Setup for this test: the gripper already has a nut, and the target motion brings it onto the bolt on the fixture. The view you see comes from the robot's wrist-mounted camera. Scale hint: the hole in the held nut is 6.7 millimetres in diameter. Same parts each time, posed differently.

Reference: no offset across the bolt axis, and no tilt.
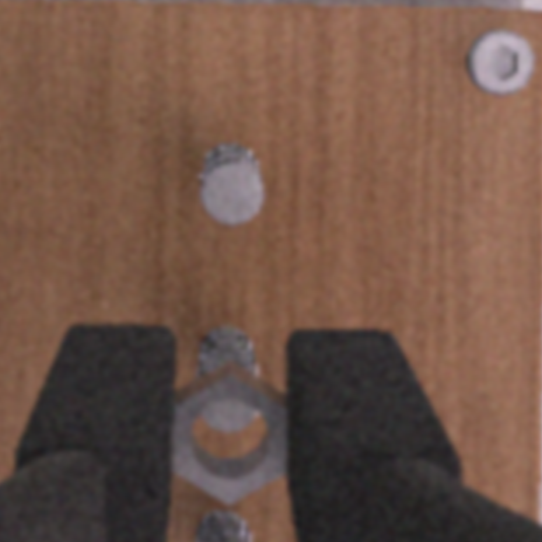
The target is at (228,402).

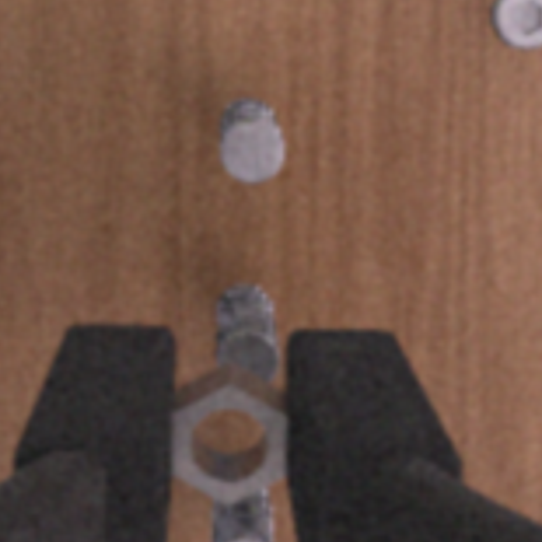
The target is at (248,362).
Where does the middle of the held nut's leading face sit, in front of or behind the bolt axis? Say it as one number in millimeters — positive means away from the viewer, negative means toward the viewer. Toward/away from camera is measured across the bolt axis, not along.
3.9
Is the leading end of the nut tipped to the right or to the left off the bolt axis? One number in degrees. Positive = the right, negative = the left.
1
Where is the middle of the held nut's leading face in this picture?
(229,418)
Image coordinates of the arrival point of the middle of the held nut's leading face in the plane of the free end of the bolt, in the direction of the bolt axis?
(229,404)
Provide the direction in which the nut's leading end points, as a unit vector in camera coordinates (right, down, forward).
[0.03, -0.15, 0.99]

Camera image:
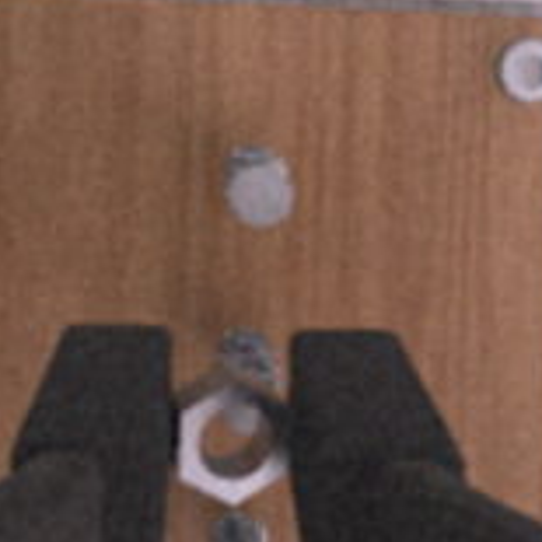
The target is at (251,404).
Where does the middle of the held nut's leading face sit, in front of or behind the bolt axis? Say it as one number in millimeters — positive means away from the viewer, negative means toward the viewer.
-0.4
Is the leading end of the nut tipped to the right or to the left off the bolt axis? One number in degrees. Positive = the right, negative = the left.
-13
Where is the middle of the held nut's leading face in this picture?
(221,419)
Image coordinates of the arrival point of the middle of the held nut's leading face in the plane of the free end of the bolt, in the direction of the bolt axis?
(221,402)
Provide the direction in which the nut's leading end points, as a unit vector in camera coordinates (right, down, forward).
[-0.22, -0.08, 0.97]

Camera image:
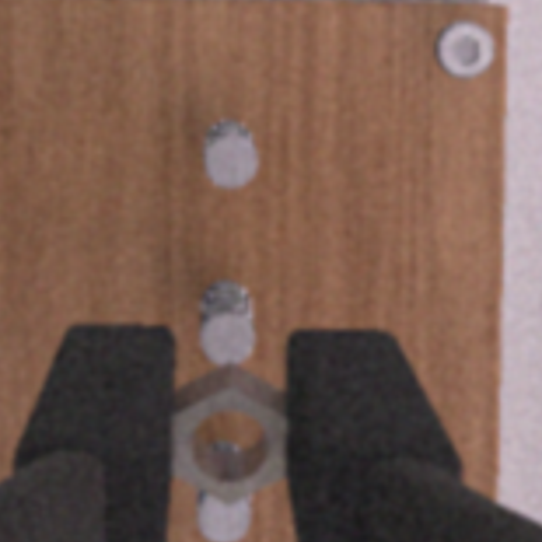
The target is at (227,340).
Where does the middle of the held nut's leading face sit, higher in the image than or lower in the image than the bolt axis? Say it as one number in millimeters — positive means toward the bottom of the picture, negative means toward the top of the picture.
0.2
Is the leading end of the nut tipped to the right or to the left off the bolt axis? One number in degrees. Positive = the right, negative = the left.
1
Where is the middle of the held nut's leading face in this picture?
(229,417)
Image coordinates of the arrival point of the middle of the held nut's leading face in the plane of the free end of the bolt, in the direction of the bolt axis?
(226,341)
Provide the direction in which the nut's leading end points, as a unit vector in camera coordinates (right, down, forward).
[0.03, -0.18, 0.98]

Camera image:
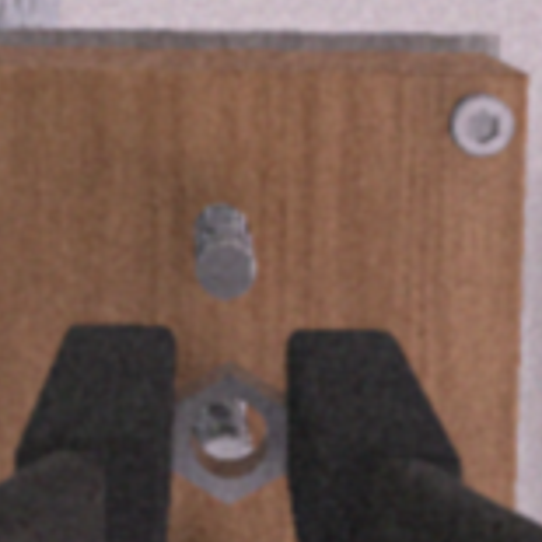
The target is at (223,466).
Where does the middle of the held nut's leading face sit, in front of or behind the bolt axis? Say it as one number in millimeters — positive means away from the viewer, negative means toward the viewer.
-8.9
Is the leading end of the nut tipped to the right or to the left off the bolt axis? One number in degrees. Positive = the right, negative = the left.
1
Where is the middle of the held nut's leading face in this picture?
(229,421)
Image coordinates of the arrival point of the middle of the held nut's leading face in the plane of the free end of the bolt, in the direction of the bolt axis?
(224,376)
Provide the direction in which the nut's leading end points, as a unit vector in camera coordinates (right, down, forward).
[0.01, 0.00, 1.00]

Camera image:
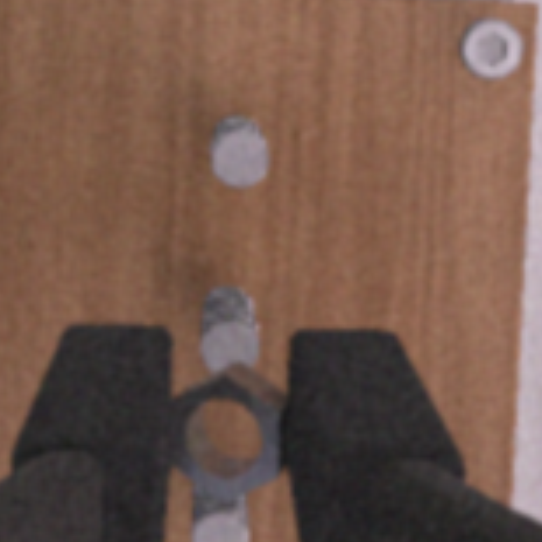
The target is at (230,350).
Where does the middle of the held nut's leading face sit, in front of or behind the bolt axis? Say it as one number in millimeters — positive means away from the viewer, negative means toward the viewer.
1.9
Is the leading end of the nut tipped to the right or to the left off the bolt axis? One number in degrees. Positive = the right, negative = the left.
17
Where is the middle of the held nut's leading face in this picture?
(239,421)
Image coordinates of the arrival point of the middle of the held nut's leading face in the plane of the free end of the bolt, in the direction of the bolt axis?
(236,368)
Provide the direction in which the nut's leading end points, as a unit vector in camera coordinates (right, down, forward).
[0.30, 0.01, 0.95]

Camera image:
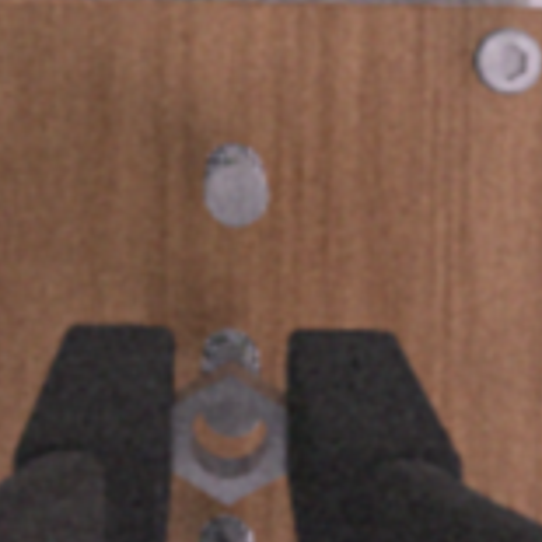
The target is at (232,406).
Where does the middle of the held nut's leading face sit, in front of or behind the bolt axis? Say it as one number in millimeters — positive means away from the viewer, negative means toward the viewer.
0.2
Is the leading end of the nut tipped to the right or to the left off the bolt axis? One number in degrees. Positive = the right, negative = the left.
2
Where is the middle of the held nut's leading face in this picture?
(229,420)
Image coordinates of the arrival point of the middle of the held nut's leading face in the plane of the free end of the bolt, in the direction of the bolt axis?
(229,408)
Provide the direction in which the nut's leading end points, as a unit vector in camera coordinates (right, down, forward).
[0.05, 0.00, 1.00]

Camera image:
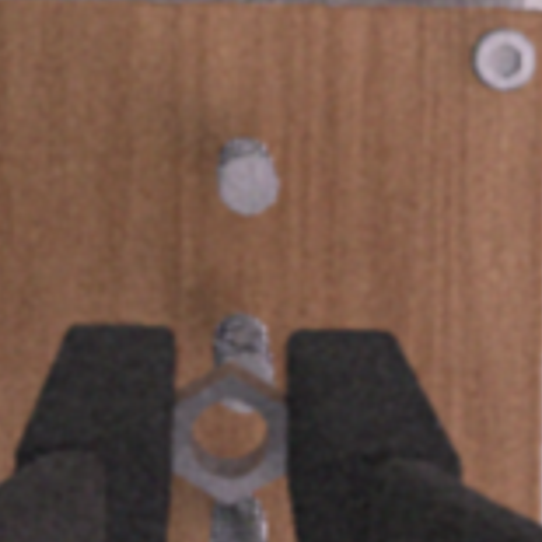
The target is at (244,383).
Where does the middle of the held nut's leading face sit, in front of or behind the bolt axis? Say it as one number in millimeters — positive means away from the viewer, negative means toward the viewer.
-0.2
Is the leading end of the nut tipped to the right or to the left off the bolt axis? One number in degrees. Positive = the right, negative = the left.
0
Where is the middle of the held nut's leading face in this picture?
(229,421)
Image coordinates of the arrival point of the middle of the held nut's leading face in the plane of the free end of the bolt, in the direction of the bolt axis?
(227,382)
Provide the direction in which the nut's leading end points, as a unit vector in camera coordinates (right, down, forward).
[0.01, 0.00, 1.00]
